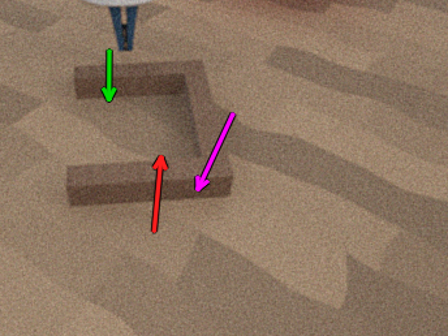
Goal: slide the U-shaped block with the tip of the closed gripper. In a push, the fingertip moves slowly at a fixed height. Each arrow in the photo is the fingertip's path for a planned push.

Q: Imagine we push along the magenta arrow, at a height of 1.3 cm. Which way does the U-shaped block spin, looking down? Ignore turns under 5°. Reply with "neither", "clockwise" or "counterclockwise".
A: clockwise
